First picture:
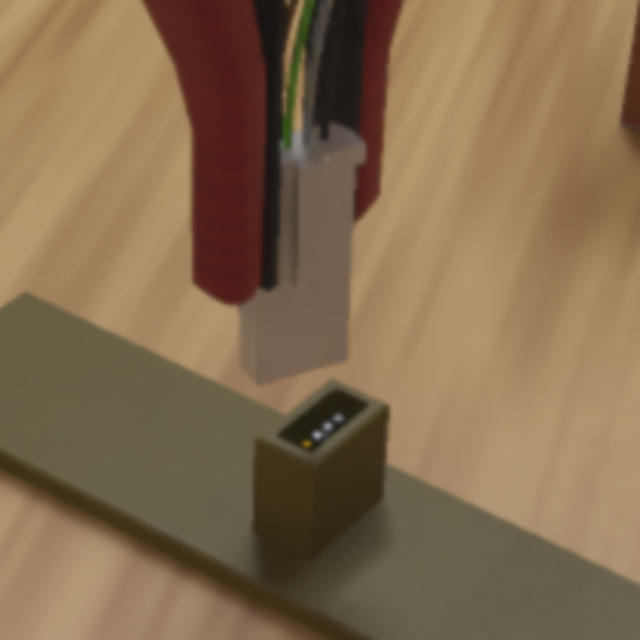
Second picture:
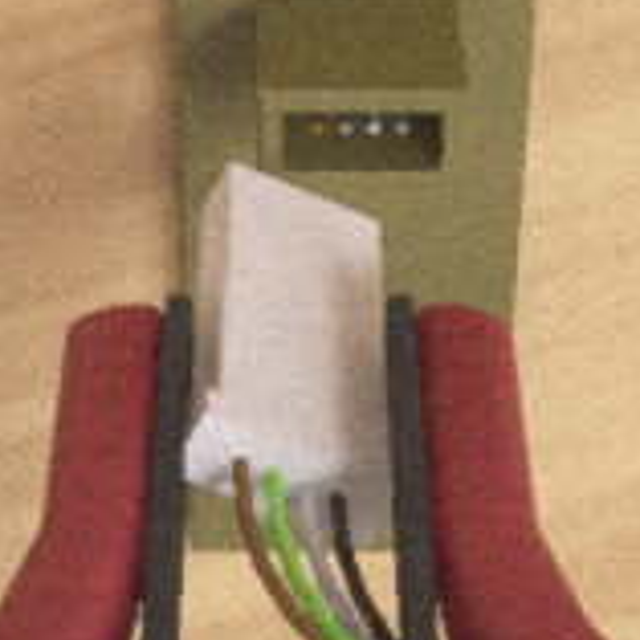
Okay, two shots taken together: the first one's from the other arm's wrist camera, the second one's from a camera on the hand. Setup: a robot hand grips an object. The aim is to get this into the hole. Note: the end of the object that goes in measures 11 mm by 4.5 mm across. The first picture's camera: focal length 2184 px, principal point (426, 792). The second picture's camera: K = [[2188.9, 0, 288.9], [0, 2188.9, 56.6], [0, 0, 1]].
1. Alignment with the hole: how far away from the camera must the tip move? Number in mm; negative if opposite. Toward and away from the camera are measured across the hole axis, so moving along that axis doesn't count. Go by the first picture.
3.6
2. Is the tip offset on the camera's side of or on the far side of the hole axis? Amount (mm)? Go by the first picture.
camera's side, 3.6 mm
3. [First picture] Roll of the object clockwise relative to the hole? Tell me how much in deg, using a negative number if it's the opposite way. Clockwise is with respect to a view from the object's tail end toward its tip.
26.5
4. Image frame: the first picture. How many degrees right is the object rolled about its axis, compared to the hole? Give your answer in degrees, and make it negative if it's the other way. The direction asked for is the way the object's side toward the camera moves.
-26.5
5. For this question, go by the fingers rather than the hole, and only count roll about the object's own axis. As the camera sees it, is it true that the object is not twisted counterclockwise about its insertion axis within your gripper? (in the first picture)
Yes
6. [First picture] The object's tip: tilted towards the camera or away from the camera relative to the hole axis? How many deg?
towards, 0.4°
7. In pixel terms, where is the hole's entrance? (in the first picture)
(323, 419)
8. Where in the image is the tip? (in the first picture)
(293, 364)
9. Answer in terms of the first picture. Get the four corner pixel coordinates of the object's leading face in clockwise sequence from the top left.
(237, 365), (329, 340), (349, 362), (256, 388)
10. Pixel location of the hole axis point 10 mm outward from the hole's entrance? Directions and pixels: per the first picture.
(327, 343)
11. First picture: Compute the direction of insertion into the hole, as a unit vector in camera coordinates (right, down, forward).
[-0.08, 0.69, 0.72]
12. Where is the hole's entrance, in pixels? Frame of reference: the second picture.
(361, 141)
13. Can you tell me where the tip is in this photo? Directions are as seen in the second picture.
(291, 214)
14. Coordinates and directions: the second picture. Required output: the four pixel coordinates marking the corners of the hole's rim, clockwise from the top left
(278, 111), (445, 111), (442, 170), (278, 170)
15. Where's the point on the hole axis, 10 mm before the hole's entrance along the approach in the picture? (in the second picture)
(365, 228)
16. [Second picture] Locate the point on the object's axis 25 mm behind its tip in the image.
(289, 475)
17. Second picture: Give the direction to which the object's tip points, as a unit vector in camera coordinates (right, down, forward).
[0.01, -0.52, 0.85]
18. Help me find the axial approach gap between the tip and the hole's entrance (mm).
9.6 mm
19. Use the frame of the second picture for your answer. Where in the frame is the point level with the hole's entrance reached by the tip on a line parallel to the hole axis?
(291, 131)
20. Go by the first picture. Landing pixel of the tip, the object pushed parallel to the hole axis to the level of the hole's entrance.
(290, 437)
